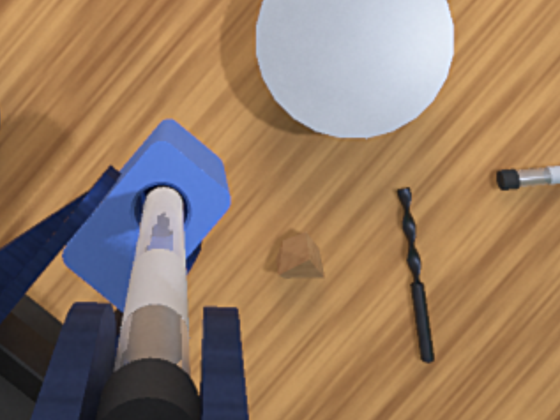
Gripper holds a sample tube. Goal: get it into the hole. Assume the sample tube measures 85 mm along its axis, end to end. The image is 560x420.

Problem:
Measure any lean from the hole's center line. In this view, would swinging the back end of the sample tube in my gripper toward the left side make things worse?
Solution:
No
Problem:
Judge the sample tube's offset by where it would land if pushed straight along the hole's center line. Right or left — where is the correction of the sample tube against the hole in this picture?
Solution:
Left
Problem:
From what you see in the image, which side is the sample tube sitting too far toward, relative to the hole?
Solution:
The right
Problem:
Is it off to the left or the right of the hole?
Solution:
right
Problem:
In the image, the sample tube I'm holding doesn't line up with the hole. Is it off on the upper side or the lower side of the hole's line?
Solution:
upper
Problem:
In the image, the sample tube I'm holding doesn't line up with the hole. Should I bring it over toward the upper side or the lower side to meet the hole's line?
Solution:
lower
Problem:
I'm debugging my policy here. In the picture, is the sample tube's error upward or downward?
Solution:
Upward
